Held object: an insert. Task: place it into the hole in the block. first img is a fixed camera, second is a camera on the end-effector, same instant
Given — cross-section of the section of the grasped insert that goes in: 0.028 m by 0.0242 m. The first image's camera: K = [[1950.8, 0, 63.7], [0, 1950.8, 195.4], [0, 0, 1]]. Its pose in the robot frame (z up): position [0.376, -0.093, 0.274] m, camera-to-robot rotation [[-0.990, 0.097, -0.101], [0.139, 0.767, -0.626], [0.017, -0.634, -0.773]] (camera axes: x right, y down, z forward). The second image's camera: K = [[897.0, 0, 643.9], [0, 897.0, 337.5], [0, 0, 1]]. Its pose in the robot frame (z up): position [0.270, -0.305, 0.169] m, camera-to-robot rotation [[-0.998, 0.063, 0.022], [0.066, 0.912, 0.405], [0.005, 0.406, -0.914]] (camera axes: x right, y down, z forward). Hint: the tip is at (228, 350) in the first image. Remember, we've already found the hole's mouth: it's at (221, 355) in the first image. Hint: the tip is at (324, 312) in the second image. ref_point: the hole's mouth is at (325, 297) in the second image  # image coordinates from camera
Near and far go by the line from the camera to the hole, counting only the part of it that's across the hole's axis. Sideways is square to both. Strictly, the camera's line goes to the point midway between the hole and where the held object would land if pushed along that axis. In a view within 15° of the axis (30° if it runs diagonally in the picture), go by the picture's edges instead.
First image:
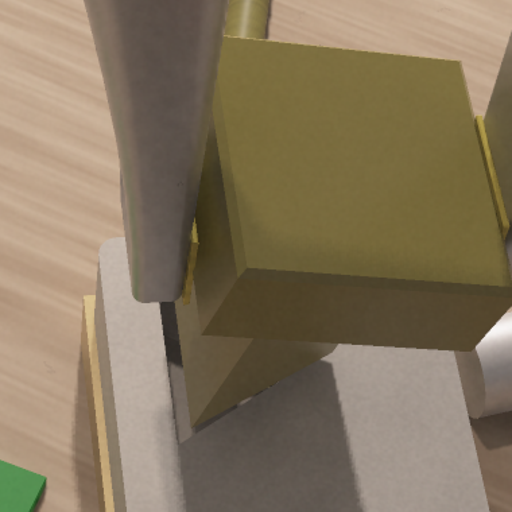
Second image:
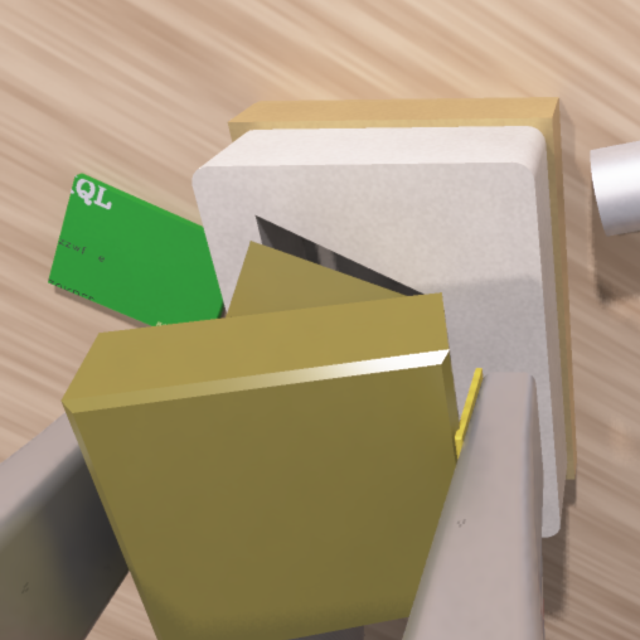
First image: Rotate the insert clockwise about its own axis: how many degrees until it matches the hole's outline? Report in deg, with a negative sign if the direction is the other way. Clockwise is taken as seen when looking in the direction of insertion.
0
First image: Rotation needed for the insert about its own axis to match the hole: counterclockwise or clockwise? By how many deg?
0 degrees
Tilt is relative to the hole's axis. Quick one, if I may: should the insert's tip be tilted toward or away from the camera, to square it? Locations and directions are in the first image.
Away
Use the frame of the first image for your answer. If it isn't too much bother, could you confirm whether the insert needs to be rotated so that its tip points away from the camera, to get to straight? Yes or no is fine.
Yes
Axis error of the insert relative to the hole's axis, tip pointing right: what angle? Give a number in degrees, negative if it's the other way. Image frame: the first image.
-13
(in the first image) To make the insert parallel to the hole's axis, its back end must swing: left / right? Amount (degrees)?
Left, 13 degrees
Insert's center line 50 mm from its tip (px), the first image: (356, 162)
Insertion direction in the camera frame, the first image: [-0.02, 0.56, 0.83]
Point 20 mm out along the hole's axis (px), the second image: (283, 359)
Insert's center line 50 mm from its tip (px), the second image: (300, 514)
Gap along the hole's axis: 3.4 mm
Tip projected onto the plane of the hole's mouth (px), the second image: (331, 302)
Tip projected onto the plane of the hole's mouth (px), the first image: (226, 361)
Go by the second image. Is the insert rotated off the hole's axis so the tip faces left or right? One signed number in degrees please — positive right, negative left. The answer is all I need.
-11
